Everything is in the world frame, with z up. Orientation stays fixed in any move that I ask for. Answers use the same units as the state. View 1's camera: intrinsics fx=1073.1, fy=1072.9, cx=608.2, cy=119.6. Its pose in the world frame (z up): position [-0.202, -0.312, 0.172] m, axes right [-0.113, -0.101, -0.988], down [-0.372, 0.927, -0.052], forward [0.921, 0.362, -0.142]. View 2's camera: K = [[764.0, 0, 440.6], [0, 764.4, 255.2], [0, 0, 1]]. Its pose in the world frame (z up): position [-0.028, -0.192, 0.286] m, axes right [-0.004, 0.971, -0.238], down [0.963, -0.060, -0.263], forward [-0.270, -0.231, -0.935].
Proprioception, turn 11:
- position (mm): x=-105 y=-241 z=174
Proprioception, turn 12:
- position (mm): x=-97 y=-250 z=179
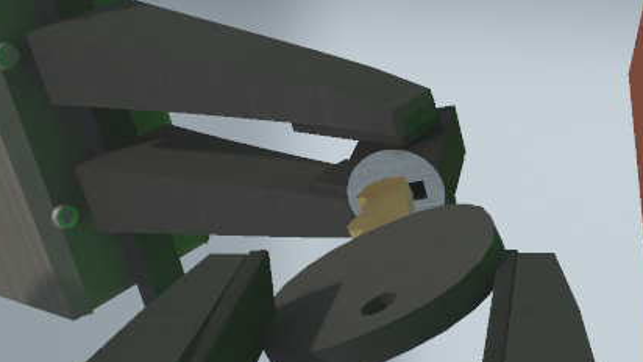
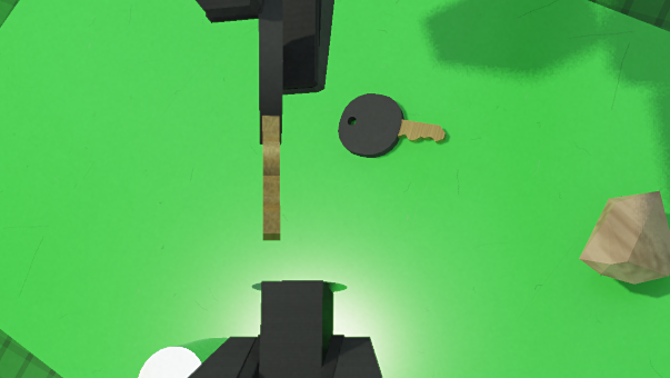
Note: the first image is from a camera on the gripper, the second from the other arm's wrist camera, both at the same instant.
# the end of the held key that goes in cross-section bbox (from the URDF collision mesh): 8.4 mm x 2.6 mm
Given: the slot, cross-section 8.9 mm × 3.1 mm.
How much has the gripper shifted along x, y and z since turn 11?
x=8 y=-9 z=5
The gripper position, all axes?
x=-97 y=-250 z=179
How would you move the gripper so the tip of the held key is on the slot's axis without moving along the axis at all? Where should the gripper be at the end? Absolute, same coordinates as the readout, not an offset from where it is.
x=-97 y=-246 z=178
